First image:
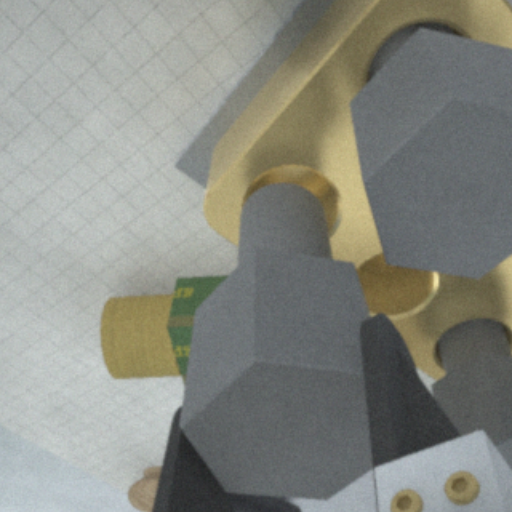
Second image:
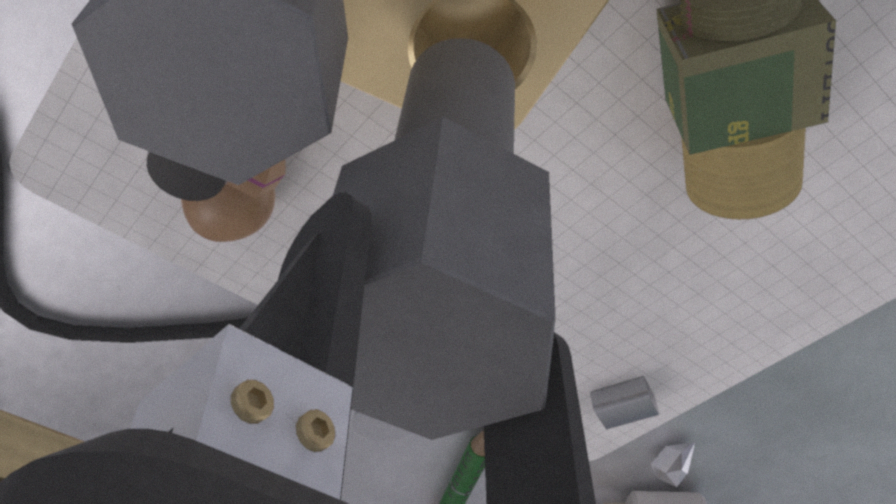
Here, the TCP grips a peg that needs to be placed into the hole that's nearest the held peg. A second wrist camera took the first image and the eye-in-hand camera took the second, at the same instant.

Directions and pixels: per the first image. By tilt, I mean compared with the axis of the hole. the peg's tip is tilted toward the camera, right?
no
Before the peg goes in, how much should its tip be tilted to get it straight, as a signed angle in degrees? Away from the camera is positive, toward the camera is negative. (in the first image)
-5°
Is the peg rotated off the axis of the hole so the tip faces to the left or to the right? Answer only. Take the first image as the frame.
left
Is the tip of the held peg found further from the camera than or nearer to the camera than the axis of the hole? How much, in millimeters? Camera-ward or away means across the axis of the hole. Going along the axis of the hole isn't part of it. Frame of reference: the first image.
nearer, 3.9 mm
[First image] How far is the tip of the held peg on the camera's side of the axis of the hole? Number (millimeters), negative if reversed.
3.9
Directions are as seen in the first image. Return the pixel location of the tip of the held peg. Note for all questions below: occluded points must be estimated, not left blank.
(283, 223)
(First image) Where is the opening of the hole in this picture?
(292, 211)
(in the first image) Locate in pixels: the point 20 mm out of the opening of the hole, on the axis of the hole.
(292, 248)
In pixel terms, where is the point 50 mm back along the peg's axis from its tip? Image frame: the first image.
(288, 323)
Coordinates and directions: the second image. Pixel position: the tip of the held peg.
(461, 88)
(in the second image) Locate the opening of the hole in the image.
(472, 50)
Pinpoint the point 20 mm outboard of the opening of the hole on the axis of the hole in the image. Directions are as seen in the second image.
(475, 91)
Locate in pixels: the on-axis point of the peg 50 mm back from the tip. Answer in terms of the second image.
(445, 216)
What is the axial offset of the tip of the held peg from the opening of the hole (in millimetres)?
12.6 mm
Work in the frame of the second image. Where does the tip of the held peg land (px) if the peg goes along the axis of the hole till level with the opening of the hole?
(460, 63)
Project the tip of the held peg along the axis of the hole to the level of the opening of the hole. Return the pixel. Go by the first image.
(283, 201)
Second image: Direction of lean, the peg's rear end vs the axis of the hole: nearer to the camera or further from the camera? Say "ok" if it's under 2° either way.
ok
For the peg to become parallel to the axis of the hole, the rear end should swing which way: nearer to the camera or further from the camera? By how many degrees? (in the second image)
further, 1°
